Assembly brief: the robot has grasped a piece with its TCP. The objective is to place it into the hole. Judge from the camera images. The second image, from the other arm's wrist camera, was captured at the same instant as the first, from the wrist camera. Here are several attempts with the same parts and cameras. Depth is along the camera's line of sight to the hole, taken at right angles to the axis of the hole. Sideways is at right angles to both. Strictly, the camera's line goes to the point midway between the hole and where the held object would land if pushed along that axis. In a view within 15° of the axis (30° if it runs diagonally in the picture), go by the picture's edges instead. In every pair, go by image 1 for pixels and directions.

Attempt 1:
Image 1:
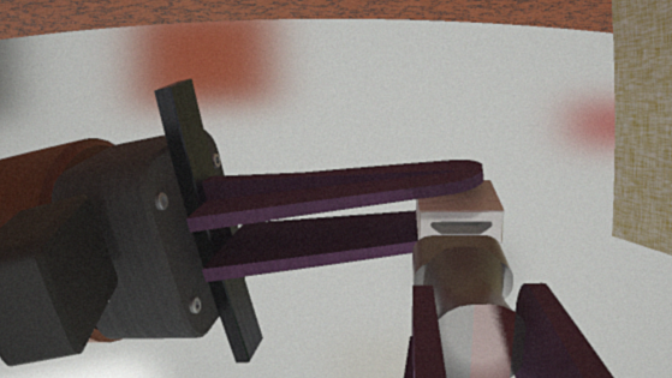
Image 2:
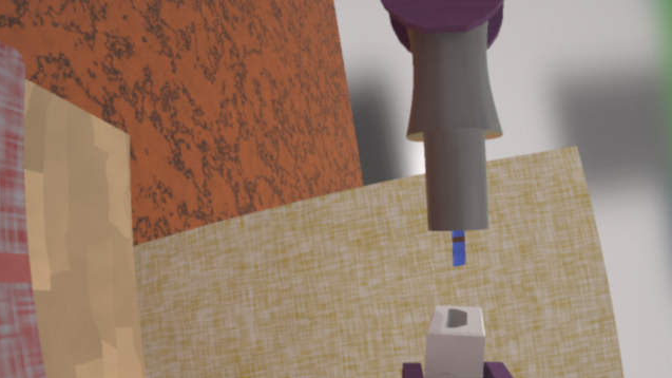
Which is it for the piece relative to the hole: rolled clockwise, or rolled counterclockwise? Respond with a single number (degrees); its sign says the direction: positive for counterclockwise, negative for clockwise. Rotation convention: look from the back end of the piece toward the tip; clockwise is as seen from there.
0.0

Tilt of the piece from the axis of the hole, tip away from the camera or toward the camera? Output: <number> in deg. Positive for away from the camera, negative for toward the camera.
4.0

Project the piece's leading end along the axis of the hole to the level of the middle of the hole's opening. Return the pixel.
(451, 228)

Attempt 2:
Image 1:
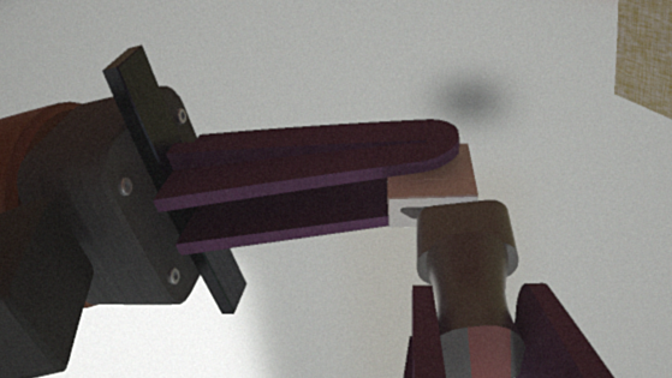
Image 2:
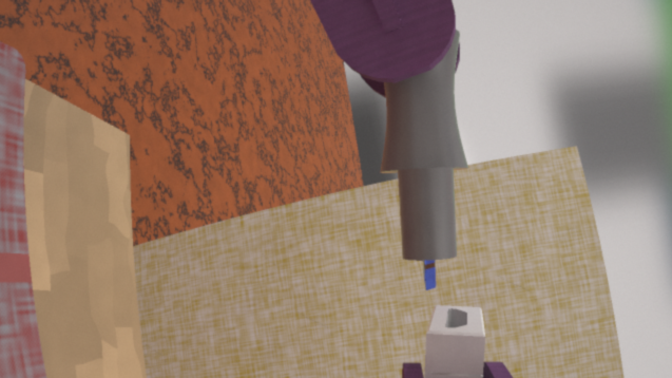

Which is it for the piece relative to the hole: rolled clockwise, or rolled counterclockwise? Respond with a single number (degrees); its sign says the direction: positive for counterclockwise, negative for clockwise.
6.3

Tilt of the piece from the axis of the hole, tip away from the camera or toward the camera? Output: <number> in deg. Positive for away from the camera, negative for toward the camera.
4.4

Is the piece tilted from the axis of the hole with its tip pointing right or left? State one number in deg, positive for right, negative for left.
1.4

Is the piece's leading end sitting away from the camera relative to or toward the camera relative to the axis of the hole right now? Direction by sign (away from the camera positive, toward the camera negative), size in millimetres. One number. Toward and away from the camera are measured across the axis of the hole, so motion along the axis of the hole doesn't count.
-4.9

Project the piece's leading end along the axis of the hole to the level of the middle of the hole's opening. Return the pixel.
(459, 193)

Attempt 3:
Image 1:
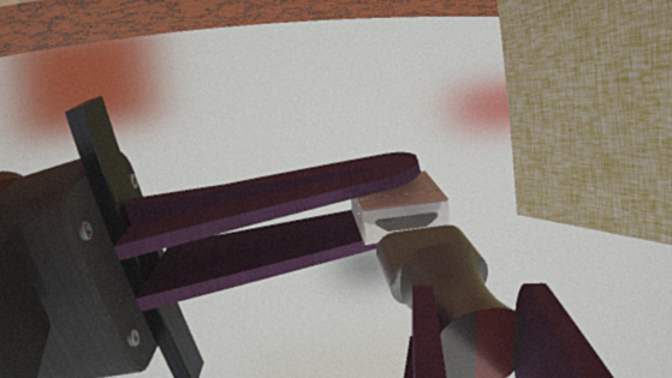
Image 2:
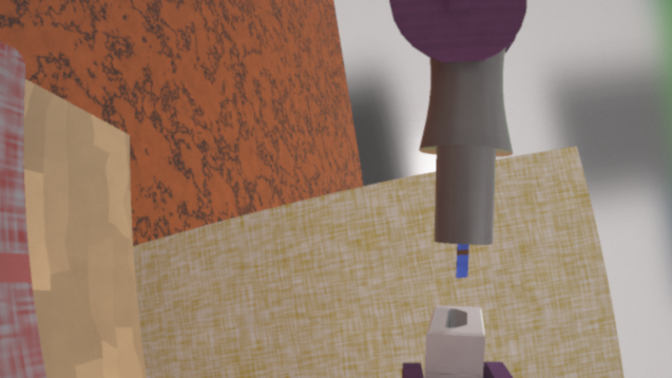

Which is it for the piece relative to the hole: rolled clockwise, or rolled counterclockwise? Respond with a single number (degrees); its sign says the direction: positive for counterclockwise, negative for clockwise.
0.0

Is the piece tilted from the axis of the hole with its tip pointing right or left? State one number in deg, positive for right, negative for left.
-0.4

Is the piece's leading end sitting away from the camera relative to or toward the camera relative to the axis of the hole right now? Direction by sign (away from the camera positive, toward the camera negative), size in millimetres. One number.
0.5

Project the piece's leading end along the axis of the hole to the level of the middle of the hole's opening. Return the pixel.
(407, 224)

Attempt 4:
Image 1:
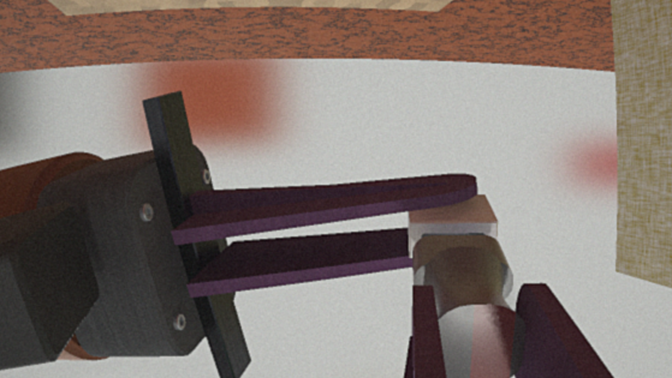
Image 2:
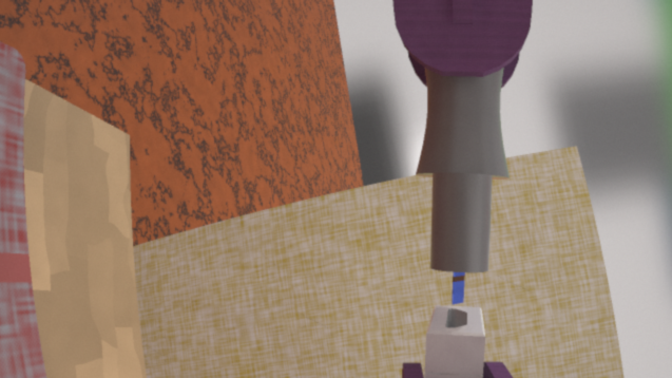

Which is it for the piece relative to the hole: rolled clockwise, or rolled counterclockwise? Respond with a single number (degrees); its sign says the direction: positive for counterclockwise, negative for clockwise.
0.0

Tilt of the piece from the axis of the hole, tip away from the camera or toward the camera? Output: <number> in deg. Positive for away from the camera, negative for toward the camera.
0.0

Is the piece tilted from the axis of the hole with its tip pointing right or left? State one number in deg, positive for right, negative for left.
0.0

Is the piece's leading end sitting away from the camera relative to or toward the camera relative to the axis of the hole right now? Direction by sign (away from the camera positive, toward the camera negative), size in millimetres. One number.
0.0

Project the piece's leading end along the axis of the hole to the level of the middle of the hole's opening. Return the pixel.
(453, 240)

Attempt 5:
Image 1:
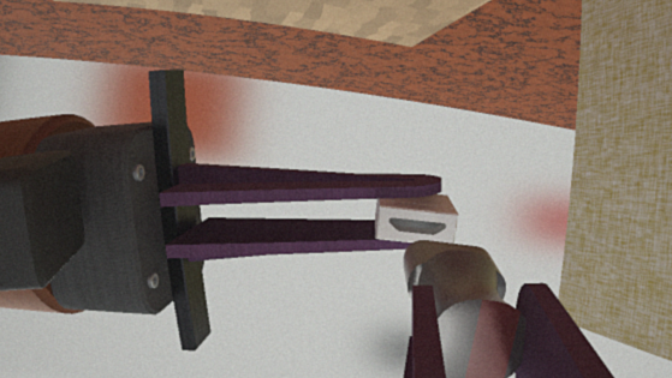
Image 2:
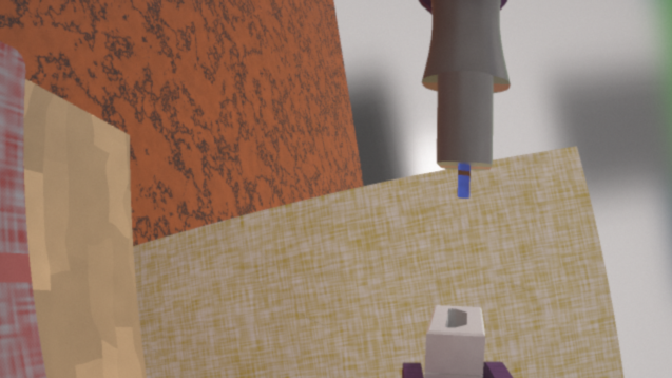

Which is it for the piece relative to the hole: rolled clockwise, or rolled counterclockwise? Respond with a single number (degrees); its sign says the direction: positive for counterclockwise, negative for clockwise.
-1.2

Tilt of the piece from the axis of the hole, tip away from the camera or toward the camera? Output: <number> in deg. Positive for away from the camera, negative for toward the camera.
0.0

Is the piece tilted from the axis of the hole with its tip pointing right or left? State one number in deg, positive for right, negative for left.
0.0

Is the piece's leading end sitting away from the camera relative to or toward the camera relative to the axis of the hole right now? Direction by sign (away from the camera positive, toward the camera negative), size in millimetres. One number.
2.5

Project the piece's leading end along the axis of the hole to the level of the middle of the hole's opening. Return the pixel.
(435, 229)

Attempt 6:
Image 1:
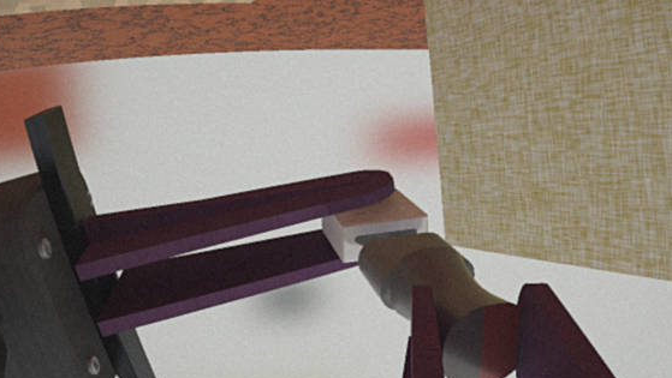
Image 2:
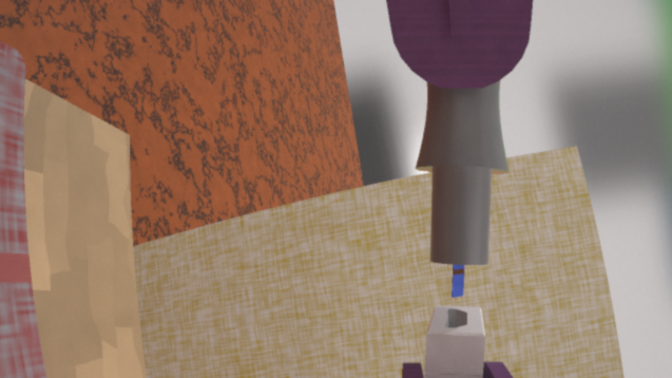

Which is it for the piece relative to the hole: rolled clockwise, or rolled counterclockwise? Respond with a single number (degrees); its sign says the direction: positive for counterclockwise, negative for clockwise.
0.0

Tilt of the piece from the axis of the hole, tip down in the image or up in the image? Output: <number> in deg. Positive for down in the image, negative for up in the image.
0.0

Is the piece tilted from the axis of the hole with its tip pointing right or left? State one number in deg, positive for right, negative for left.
-0.6

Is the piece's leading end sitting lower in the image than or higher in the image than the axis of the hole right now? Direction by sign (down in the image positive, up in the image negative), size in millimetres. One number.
-0.1

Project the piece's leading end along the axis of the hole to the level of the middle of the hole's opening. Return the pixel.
(386, 238)
